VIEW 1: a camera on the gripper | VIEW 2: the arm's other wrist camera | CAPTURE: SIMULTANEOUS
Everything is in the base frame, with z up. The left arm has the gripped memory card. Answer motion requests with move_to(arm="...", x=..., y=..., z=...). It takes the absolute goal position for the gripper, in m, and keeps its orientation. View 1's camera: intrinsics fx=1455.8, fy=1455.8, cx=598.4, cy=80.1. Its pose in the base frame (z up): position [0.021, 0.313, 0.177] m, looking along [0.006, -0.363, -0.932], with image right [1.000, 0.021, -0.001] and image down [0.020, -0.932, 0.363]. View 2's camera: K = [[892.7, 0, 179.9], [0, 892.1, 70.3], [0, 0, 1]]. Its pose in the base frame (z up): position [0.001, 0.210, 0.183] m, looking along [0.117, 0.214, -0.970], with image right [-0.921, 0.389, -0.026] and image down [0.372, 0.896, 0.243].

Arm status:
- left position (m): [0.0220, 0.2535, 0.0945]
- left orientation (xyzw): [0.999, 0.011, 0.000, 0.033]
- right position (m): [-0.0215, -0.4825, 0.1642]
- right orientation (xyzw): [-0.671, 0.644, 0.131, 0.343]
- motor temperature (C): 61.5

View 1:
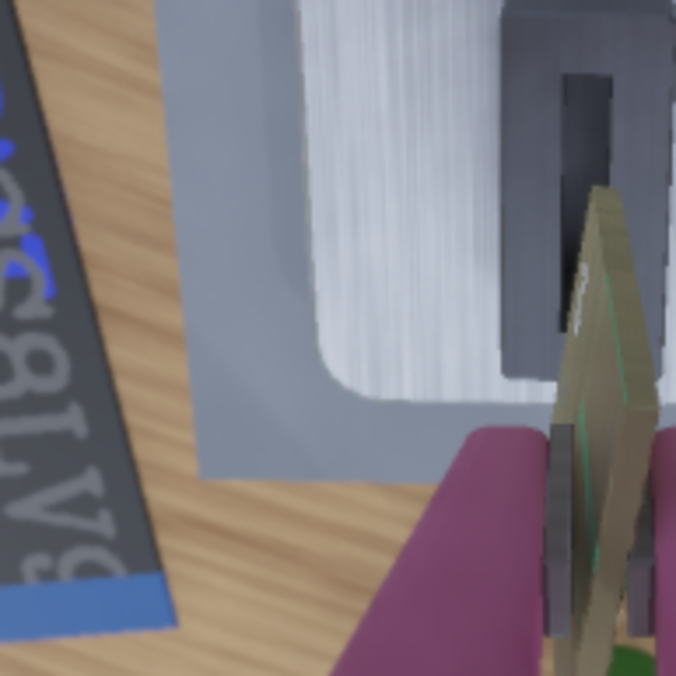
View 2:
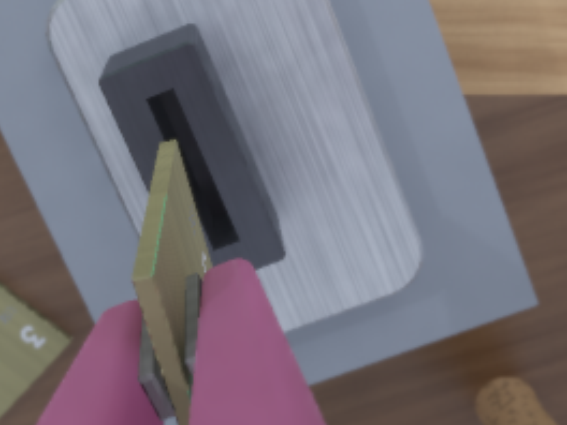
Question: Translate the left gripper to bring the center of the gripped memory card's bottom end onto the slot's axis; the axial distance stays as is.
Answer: move_to(arm="left", x=0.0221, y=0.2538, z=0.0945)
